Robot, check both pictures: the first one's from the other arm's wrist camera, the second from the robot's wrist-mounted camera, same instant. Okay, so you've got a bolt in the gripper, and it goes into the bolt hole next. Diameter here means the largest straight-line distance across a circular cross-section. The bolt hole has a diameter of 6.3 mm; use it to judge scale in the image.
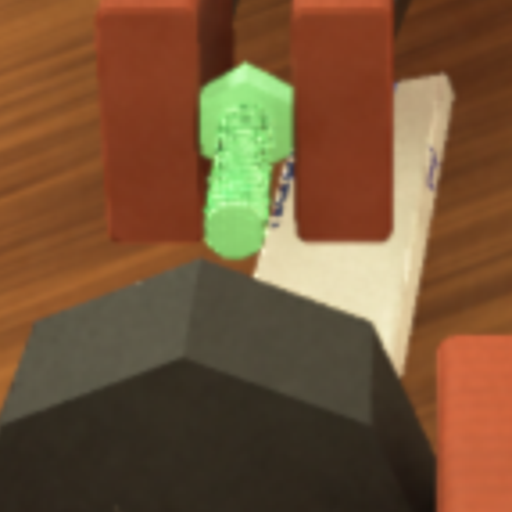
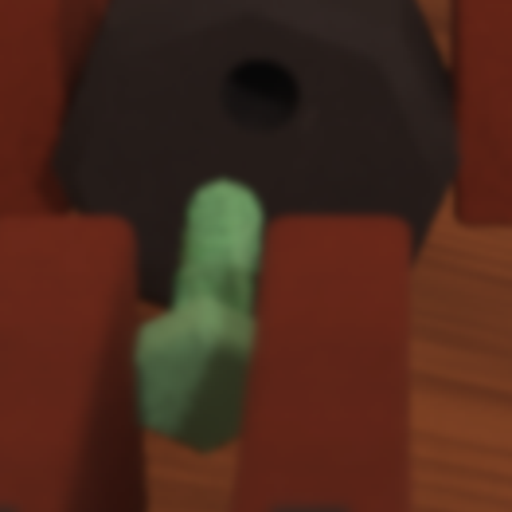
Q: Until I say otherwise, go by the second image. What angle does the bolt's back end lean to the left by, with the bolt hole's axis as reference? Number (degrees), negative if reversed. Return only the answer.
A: -1

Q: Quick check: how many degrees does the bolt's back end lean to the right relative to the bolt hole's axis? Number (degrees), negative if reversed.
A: 1

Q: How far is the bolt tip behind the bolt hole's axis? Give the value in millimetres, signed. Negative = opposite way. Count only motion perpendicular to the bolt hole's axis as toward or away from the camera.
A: -0.3

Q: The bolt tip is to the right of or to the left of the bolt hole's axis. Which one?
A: left

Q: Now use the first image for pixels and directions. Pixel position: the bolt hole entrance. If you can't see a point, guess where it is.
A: [198, 365]

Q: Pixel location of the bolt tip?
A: [235, 232]

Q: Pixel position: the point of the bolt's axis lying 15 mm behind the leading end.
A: [243, 153]

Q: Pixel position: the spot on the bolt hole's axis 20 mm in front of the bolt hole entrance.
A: [220, 242]

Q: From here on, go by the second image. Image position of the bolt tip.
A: [224, 214]

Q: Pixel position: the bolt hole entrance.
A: [260, 95]

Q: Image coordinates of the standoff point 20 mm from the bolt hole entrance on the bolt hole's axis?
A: [241, 216]

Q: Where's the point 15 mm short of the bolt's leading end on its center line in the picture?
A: [211, 320]

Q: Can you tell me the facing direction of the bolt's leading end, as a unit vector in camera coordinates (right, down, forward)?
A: [-0.02, -0.40, 0.92]

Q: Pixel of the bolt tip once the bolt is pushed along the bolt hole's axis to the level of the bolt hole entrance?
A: [245, 89]

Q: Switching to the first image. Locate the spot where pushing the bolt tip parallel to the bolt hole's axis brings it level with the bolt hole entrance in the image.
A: [214, 358]

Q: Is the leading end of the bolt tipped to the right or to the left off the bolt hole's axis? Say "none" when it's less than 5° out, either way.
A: none
